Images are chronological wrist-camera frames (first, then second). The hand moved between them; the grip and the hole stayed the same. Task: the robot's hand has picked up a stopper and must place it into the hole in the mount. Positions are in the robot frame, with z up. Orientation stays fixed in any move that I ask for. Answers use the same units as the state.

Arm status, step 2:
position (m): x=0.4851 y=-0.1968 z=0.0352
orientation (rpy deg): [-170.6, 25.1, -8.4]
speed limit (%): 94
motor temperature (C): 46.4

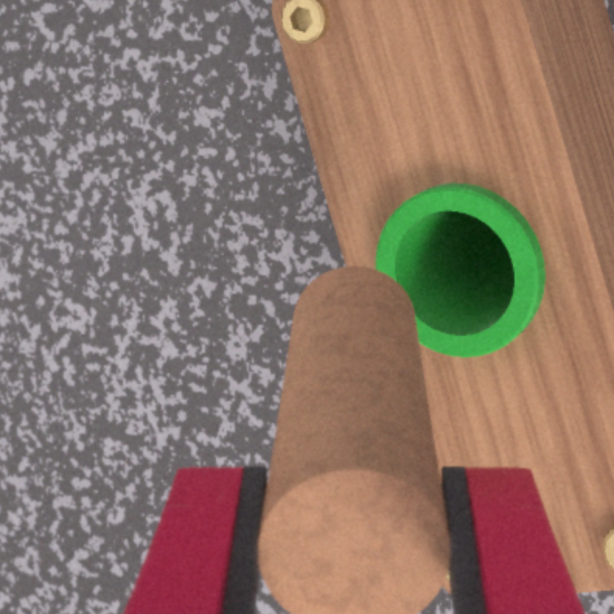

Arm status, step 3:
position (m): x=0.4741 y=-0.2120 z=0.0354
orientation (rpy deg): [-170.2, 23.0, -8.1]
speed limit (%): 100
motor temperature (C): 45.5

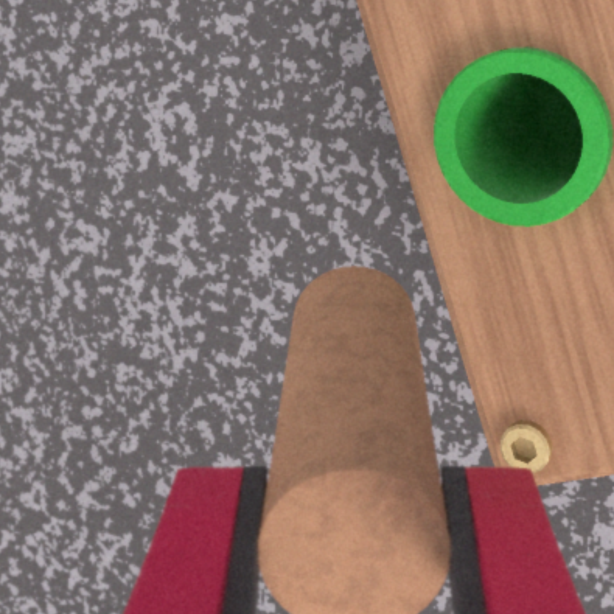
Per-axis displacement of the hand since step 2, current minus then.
x=-0.0110 y=-0.0152 z=0.0002
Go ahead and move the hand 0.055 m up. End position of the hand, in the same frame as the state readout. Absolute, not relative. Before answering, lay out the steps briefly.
Now at x=0.4741 y=-0.2120 z=0.0354
Move by x=0.0000 y=0.0000 z=0.0550
x: 0.4741 + 0.0000 = 0.4741
y: -0.2120 + 0.0000 = -0.2120
z: 0.0354 + 0.0550 = 0.0904
Answer: x=0.4741 y=-0.2120 z=0.0904
